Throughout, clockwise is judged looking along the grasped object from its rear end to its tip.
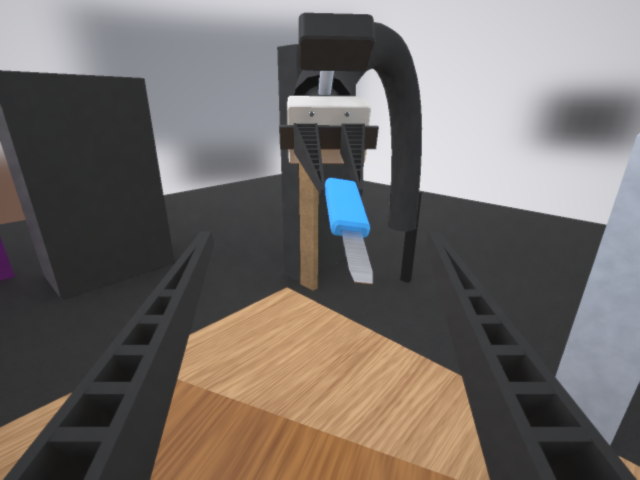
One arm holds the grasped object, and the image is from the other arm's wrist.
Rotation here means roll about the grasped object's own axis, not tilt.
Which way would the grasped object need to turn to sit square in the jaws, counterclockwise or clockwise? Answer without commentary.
clockwise

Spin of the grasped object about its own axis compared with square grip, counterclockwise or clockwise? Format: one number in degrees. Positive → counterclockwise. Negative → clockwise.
9
